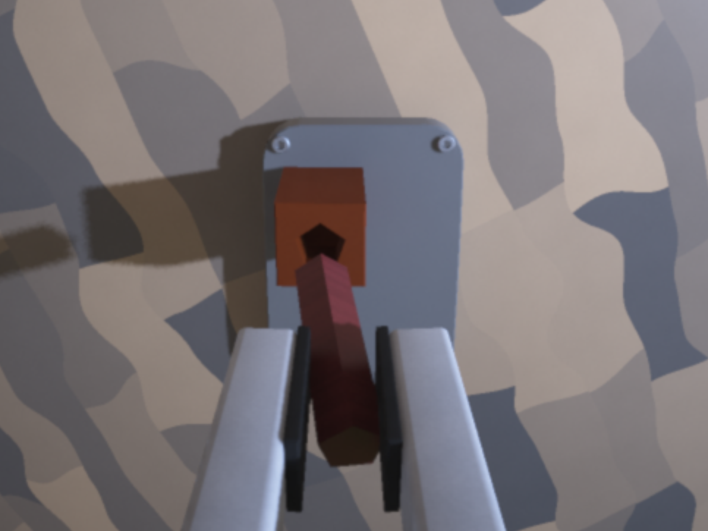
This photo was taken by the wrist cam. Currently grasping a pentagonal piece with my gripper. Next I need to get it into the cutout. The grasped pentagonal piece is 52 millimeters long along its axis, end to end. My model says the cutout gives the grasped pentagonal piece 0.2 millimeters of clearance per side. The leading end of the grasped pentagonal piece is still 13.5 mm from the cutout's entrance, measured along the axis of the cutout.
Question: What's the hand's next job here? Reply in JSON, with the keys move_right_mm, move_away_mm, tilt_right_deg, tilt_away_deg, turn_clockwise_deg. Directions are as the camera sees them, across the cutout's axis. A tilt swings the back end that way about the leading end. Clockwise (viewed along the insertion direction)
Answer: {"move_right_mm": -0.6, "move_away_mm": -1.4, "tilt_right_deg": -8, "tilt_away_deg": -10, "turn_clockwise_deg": 0}
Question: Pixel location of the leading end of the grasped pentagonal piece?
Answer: (320, 275)
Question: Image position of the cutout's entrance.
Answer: (320, 247)
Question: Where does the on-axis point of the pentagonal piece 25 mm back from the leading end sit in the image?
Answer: (333, 347)
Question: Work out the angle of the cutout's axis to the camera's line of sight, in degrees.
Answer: 24 degrees
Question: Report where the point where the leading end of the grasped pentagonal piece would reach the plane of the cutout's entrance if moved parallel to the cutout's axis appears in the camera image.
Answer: (322, 252)
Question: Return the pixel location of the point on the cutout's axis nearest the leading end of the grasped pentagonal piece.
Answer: (318, 270)
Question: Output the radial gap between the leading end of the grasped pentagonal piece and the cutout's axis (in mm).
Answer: 1 mm
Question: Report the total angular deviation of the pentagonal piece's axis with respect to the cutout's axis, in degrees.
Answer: 13 degrees
